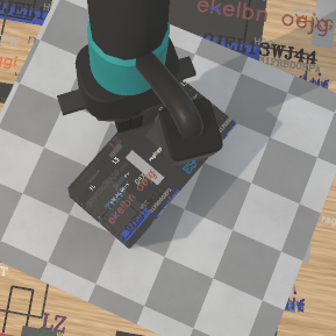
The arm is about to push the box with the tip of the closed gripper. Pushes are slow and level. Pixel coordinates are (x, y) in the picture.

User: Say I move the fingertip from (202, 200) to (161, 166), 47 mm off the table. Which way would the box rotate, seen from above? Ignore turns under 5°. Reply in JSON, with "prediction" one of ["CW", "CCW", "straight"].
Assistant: {"prediction": "straight"}
